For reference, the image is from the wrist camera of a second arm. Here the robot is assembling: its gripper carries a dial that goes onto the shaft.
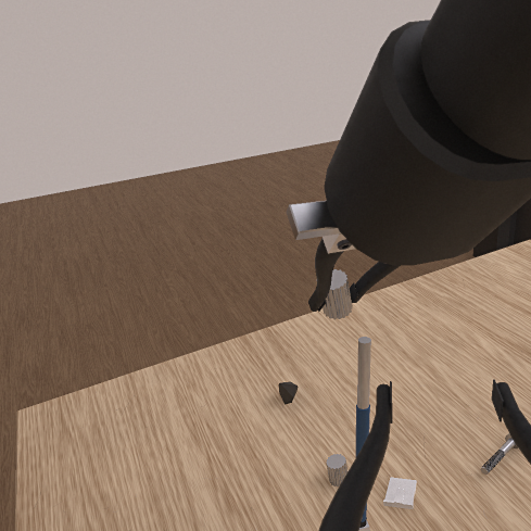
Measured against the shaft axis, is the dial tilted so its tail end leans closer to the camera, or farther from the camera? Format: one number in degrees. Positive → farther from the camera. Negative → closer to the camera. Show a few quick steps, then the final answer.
If it were straight, the dial would be seen about 62° from end-on
It's seen about 46° from end-on
Its tail end leans 62 - 46 = 16° closer to the camera, so its leading end points farther from the camera
So: -16
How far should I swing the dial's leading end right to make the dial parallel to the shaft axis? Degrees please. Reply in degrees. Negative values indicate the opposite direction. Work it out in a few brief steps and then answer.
Leading end at [337, 309]
20 mm back along its center line: [332, 283]
If it were straight, that would be at [337, 277]
The difference has a component of 4.5 px left
At about 1.8 px/mm, that's 4.5 / 1.8 = 2.5 mm
Its tail end leans asin(2.5 / 20) = 7° that way, so its leading end points right
So: -7
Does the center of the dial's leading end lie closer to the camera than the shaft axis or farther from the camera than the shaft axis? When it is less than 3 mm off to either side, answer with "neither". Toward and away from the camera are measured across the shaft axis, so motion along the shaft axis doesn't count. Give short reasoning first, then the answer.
Leading end at [337, 309], shaft at [364, 340]
Gap along the axis ≈ 3.9 mm
Pushed straight on, it lands at [338, 314]
Its miss has a component of 24.8 px farther from the camera
Scale that way ≈ 0.89 px/mm
Offset = 24.8 / 0.89 = 27.9 mm
So: Farther
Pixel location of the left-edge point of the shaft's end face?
[358, 339]
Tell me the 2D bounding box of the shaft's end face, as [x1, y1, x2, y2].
[358, 336, 371, 343]
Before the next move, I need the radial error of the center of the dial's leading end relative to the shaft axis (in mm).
31.7 mm
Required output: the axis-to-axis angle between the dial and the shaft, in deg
18°
